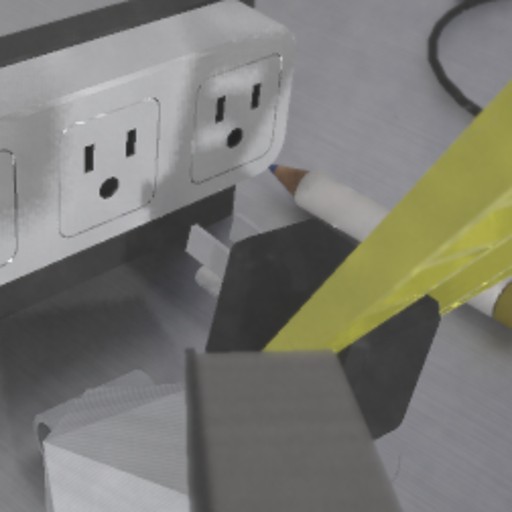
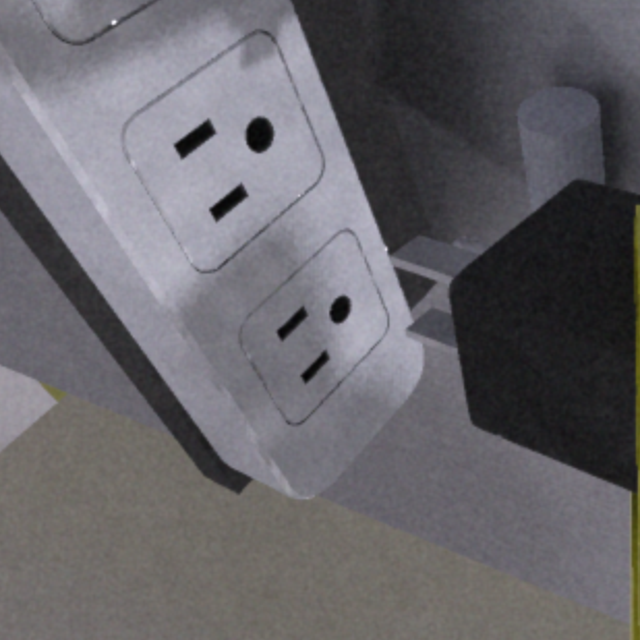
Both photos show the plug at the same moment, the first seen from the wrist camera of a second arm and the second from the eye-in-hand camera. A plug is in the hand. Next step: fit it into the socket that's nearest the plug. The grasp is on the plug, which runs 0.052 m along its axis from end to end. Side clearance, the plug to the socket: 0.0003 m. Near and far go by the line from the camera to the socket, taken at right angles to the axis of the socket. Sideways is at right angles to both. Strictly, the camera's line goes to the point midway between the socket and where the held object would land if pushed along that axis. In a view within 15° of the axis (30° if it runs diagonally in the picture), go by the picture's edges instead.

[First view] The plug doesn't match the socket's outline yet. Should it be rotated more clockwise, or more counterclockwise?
It should be rotated more counterclockwise.

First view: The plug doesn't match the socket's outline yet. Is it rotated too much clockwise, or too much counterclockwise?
It's rotated too much clockwise.

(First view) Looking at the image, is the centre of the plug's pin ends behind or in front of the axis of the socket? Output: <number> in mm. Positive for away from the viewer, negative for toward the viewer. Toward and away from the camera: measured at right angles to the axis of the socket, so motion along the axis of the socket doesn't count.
-8

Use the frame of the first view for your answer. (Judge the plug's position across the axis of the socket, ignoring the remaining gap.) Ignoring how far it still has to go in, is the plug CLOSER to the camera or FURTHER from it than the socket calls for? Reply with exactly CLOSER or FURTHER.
CLOSER

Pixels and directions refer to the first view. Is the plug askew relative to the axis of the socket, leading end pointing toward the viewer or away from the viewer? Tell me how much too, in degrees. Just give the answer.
0°
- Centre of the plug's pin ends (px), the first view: (207, 250)
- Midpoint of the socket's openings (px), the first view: (109, 168)
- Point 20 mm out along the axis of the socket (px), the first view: (160, 207)
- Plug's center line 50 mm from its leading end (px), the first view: (378, 383)
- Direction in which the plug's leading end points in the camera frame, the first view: [-0.65, -0.48, 0.60]
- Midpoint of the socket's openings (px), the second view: (235, 154)
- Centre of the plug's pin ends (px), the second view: (432, 269)
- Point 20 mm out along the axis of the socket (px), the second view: (323, 181)
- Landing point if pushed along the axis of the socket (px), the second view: (229, 199)
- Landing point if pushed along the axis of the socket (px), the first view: (90, 159)
